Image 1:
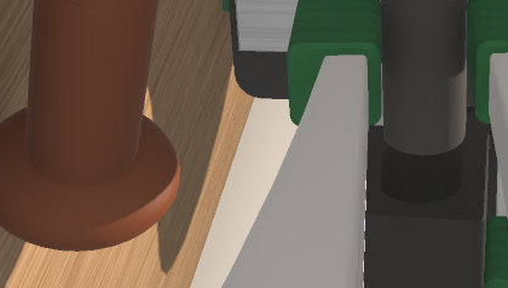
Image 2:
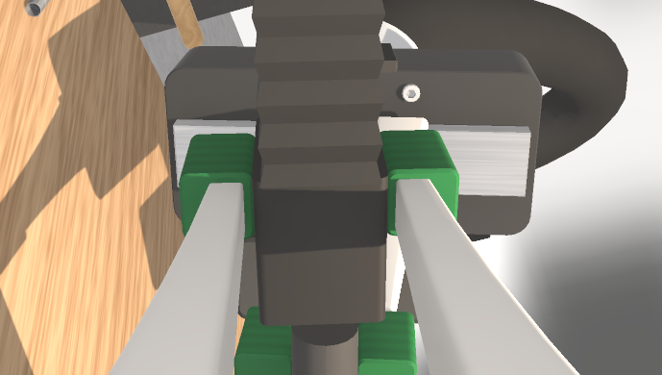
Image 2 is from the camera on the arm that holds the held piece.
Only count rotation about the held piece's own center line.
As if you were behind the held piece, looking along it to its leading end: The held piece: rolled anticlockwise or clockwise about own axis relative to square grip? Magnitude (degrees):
0.0°
